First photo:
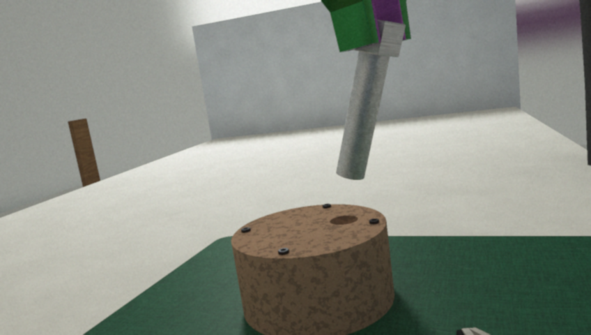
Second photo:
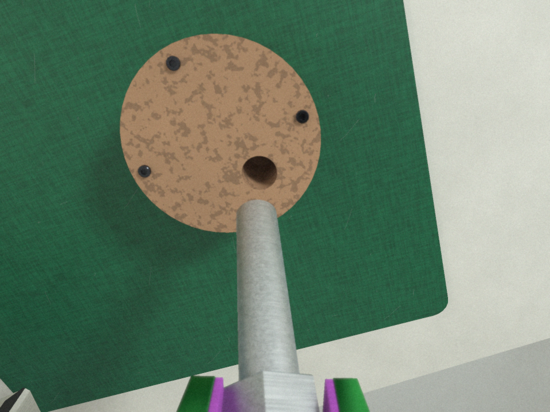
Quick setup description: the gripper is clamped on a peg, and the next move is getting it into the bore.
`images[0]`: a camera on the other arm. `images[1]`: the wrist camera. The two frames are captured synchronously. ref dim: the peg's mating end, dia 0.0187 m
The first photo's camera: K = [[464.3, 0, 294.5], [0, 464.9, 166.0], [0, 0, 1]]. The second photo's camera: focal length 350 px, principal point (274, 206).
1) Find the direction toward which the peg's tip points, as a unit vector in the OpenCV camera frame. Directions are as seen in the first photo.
[-0.15, 0.94, 0.31]

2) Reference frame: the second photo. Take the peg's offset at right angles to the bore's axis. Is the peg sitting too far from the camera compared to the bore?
Yes

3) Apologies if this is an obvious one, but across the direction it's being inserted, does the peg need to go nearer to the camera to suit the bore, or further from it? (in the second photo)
nearer

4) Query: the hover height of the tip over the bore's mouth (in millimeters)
31.9

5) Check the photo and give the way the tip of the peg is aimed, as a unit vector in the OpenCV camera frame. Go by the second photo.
[-0.09, -0.66, 0.75]

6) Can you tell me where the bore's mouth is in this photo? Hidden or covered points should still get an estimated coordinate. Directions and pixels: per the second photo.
(259, 173)

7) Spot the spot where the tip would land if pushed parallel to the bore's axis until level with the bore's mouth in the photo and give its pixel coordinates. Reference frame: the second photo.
(258, 190)

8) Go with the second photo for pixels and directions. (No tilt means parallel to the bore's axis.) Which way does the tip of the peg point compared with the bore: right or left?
Left

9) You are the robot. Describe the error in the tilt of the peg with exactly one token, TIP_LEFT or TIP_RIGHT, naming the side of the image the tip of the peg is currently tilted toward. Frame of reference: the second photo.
TIP_LEFT

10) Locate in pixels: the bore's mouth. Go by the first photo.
(343, 220)

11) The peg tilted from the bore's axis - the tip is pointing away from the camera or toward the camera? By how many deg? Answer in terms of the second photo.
17 deg toward

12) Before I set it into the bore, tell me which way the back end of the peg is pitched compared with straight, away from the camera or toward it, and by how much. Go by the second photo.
Away from the camera by 17°

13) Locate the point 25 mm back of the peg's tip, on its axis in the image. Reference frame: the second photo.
(259, 256)

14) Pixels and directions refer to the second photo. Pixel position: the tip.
(256, 215)

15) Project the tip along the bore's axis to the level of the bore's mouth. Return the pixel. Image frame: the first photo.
(355, 221)

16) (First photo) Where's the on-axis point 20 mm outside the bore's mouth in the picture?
(340, 191)

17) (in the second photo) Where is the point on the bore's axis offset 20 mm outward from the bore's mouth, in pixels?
(258, 186)

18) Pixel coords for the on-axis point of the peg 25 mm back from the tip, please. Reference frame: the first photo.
(357, 137)

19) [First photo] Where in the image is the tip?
(350, 174)
